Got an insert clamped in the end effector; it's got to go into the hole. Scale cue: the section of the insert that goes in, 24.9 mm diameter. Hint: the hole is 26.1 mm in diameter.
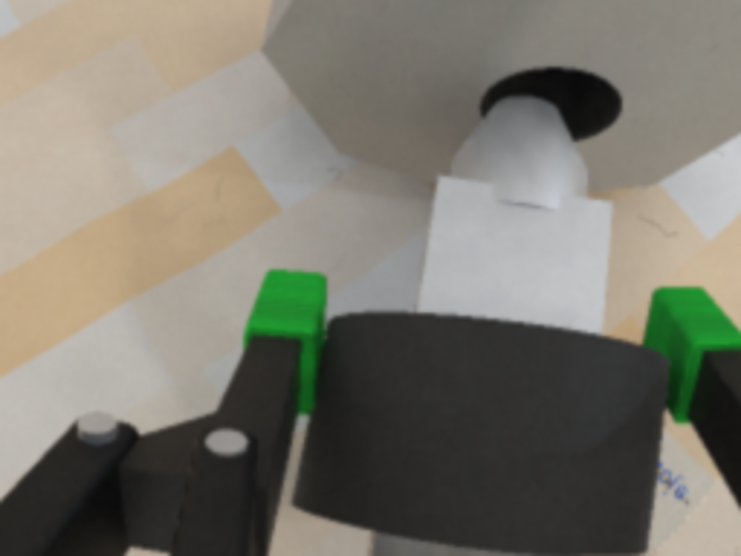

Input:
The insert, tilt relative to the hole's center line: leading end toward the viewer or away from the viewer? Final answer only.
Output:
toward
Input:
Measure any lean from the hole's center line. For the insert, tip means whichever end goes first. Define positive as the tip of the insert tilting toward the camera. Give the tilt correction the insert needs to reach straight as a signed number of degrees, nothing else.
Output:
-6
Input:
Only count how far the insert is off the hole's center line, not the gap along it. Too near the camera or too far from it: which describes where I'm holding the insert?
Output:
Too near the camera.
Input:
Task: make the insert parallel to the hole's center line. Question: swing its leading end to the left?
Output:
yes
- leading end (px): (525, 111)
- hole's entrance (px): (551, 108)
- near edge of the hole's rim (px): (551, 70)
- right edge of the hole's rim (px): (617, 107)
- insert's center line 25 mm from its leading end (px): (512, 238)
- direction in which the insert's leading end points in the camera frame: [0.18, -0.87, 0.45]
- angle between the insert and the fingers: 54°
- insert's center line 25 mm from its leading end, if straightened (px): (525, 234)
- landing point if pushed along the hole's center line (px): (525, 98)
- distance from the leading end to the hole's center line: 6.2 mm
